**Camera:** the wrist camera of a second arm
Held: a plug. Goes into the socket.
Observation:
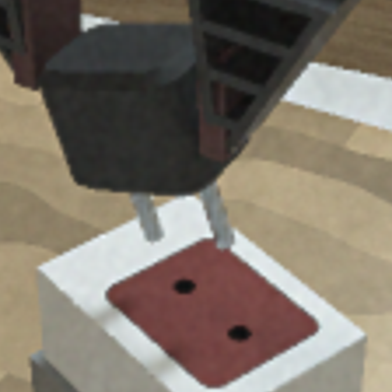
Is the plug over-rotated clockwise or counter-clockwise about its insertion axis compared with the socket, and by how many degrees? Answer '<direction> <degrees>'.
counter-clockwise 19

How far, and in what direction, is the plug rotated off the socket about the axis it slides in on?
19 degrees counterclockwise

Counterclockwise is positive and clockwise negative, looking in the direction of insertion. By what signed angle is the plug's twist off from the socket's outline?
+19°

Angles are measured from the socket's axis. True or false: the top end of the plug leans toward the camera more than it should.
False

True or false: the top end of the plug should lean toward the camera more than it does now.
True

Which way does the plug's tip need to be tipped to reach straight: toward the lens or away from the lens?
Away from the lens, by 10°.

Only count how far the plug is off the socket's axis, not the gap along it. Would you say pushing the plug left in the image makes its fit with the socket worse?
Yes

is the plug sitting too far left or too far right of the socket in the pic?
too far left

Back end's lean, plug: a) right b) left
b

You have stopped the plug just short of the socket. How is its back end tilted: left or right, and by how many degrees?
Left, 16°

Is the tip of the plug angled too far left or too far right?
Too far right

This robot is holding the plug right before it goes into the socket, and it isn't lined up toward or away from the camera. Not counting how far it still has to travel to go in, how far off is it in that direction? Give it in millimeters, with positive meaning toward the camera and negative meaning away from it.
-5.6 mm

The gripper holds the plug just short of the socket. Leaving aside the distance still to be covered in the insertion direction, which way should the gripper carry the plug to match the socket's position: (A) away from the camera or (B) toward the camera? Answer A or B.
B

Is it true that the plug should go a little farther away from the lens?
No
